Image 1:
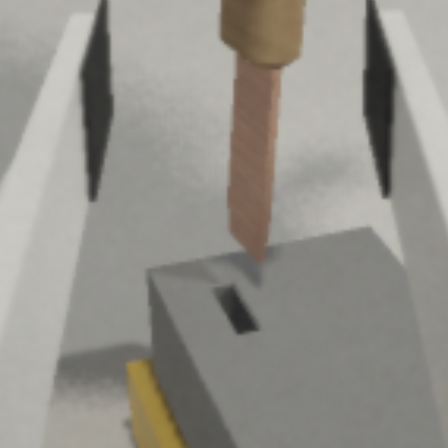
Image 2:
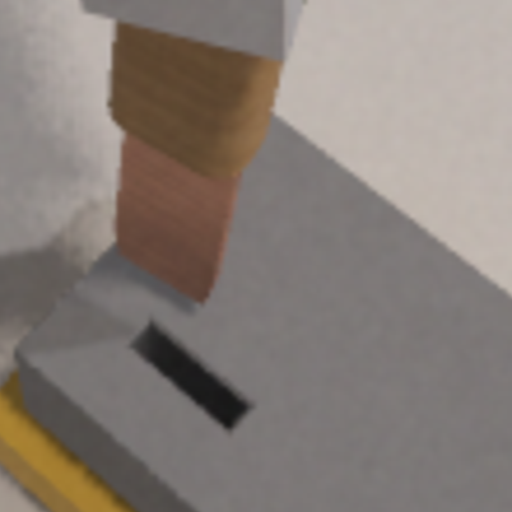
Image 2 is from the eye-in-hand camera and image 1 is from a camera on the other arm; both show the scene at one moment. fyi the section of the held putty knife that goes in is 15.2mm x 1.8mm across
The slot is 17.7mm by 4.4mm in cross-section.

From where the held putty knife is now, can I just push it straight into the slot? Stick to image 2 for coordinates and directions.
No. Tilt the held putty knife's upper end 3 deg left and 3 deg towards the camera, pivoting on its tip. Turn it 9 deg clockwise, as seen from its upper end. Move the held putty knife 3.9 mm right and 10.9 mm towards the camera. Then push it straight in.

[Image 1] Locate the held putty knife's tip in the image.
(245, 247)

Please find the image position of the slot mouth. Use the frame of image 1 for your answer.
(234, 306)

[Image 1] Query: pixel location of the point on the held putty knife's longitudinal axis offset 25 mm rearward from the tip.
(253, 136)

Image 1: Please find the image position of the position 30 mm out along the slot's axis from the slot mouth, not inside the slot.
(229, 173)

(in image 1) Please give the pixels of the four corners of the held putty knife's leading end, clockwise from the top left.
(229, 232), (233, 231), (263, 262), (259, 263)

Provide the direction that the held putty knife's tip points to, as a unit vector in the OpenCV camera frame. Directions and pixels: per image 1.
[-0.07, 0.93, 0.37]

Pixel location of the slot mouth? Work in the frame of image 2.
(188, 374)

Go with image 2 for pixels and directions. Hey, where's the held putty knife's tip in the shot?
(162, 277)

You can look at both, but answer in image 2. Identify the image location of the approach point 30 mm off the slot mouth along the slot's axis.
(192, 295)

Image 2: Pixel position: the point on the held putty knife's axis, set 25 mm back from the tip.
(175, 192)

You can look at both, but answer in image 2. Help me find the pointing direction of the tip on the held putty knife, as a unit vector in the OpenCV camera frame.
[-0.10, 0.60, 0.80]

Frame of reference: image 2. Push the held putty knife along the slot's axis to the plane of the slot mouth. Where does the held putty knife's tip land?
(162, 296)

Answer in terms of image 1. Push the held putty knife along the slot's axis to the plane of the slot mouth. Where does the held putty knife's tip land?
(246, 276)
